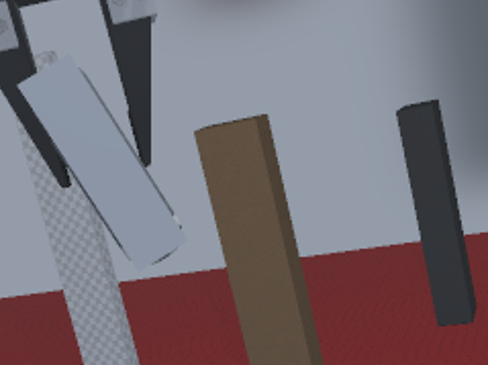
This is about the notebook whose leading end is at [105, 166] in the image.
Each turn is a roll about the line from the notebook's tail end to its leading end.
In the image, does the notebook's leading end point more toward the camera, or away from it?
Toward

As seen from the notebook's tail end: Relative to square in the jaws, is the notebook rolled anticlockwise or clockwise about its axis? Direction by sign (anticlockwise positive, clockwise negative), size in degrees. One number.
-17
